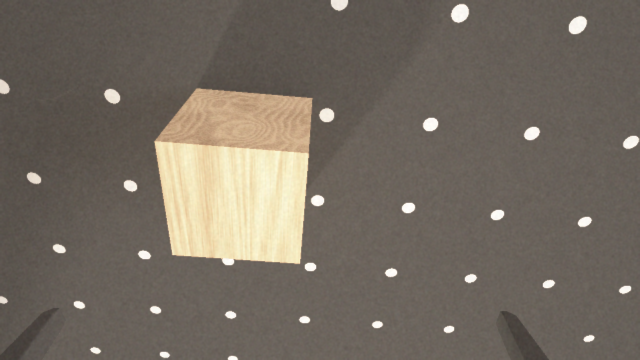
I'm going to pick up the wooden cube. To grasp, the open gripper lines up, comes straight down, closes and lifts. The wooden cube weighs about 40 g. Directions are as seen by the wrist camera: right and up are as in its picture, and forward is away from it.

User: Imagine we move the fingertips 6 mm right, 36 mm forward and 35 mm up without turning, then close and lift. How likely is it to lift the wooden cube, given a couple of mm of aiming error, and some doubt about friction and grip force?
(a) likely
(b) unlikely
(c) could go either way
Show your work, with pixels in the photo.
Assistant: Open fingertips: (152, 169) and (466, 171)
Their height above the table: 22 mm
Way in: clear.
The fingers overlap it by 18 mm from their tips.
Width at the pads: 40 mm
Once gripped, the pads press on it head-on.
Weight: about 40 g
Center of mass: (246, 172), 2 mm horizontally from the middle of where it's gripped
The pads can hold that.
Answer: a

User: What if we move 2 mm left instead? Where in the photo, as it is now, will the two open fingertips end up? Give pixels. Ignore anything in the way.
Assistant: (53, 314) and (488, 317)

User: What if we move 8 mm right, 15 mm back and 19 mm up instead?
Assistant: (56, 243) and (573, 246)

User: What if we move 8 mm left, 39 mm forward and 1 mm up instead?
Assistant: (116, 273) and (422, 275)

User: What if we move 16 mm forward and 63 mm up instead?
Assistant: (100, 69) and (471, 70)
